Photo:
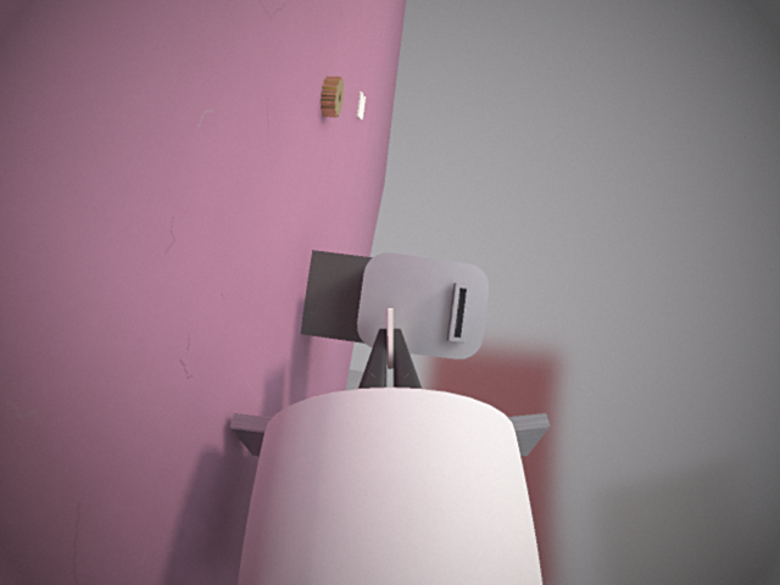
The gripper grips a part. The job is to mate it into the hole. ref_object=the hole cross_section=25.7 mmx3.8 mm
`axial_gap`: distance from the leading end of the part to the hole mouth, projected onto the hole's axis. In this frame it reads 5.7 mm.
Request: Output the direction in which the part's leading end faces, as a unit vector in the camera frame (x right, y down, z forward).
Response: [-0.04, 0.05, 1.00]
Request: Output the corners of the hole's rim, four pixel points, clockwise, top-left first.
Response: [459, 287], [466, 288], [460, 338], [453, 337]
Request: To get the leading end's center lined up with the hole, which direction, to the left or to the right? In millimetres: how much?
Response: 37.3 mm right
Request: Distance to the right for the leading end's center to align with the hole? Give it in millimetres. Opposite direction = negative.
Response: 37.3
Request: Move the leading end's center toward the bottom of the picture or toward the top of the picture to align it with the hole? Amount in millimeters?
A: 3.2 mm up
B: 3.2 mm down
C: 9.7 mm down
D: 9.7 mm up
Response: D
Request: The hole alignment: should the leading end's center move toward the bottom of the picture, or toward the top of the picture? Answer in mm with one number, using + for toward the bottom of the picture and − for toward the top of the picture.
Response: -9.7
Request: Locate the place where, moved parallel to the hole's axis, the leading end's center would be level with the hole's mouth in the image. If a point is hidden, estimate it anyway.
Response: [387, 332]
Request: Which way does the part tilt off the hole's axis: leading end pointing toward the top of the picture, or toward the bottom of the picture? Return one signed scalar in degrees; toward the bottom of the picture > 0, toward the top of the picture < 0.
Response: -1
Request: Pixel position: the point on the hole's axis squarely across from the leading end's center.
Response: [463, 312]
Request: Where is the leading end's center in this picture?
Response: [388, 333]
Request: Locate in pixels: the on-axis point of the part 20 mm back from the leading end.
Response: [389, 336]
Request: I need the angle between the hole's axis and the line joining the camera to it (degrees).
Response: 13
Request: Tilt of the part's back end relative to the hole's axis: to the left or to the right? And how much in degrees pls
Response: 1° right
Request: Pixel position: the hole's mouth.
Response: [460, 312]
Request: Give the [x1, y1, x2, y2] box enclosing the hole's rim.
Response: [453, 287, 466, 338]
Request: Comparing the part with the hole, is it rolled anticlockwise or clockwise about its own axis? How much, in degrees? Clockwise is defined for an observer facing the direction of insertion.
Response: 8° anticlockwise
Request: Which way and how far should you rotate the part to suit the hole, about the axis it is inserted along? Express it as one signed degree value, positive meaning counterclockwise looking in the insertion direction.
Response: -8°
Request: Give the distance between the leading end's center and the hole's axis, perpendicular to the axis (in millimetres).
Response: 38.5
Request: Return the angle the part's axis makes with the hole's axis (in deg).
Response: 1
